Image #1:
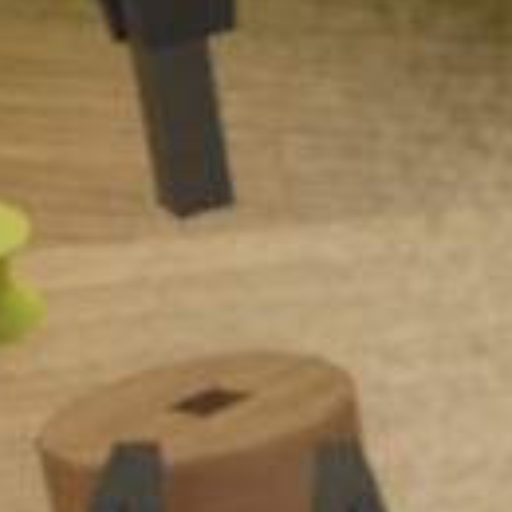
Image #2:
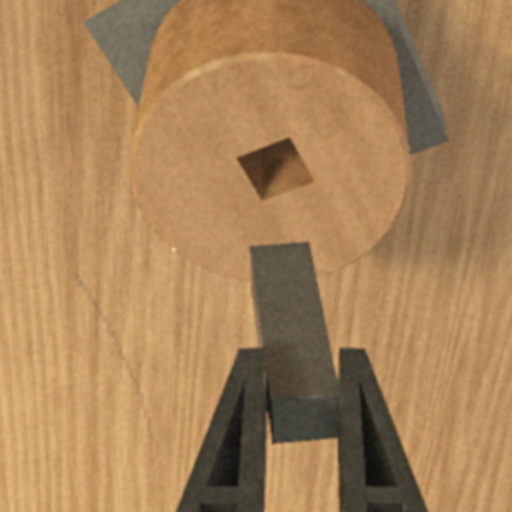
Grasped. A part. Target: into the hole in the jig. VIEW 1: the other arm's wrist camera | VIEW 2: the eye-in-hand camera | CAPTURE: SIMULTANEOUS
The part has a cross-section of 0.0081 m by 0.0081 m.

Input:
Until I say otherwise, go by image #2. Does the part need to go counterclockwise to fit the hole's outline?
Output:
Yes
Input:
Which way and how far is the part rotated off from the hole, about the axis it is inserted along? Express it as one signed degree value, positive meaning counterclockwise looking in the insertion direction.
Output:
-25°
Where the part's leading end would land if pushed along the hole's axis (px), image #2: (282, 152)
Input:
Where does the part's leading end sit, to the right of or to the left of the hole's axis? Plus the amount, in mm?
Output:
Right, 0.9 mm
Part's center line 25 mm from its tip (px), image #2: (302, 401)
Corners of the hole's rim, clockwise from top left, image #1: (162, 410), (210, 386), (256, 393), (209, 417)
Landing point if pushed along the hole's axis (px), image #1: (234, 397)
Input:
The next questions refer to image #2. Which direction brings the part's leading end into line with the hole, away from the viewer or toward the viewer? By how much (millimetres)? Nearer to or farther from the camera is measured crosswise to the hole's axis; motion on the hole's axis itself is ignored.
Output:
Away, 3.3 mm
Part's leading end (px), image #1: (196, 205)
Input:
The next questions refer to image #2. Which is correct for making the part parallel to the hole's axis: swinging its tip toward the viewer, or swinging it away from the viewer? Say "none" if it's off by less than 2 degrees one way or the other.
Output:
none
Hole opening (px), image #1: (209, 401)
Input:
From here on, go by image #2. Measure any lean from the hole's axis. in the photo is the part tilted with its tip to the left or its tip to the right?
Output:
left
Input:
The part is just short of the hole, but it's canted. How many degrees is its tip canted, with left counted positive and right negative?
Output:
+7°
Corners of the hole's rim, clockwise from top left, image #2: (235, 157), (290, 136), (314, 181), (262, 201)
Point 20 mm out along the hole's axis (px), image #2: (273, 250)
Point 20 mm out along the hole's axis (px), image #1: (181, 262)
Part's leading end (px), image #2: (279, 265)
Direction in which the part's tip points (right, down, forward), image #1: [0.16, 0.88, 0.44]
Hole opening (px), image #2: (275, 169)
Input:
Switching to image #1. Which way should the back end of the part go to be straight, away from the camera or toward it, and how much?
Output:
Away from the camera, 7 degrees.
